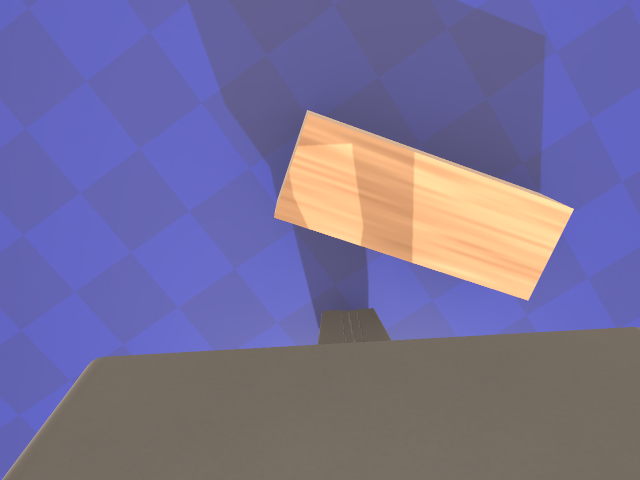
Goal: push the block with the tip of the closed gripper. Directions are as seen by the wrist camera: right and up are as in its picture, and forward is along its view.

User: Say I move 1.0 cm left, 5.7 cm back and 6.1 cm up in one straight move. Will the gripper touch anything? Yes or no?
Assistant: Yes

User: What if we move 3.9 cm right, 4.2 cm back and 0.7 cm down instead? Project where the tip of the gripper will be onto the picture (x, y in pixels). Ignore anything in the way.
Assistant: (553, 407)
